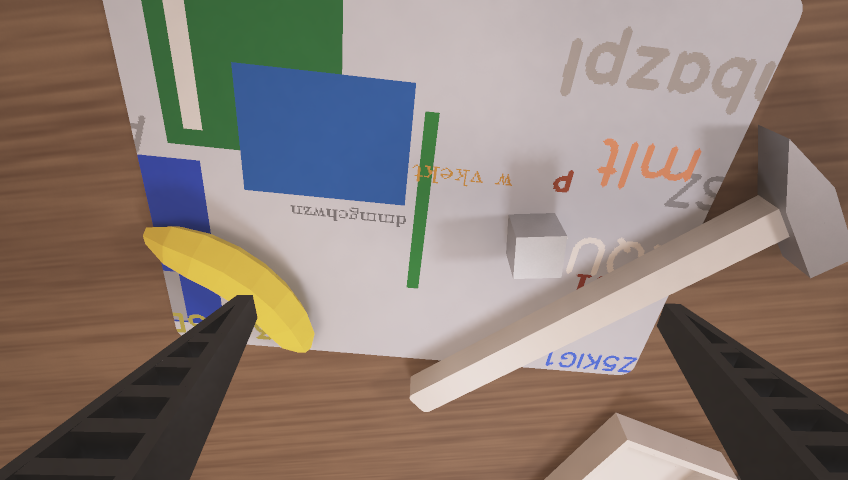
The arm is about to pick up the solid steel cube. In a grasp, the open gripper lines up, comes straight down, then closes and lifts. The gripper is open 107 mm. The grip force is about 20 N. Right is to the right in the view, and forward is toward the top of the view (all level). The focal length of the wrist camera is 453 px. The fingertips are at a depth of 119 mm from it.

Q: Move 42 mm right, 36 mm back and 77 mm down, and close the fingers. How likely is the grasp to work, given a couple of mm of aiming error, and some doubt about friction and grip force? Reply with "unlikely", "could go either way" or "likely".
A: unlikely

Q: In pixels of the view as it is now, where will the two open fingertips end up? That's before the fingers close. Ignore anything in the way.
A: (419, 261) and (656, 266)

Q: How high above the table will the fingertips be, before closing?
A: 30 mm
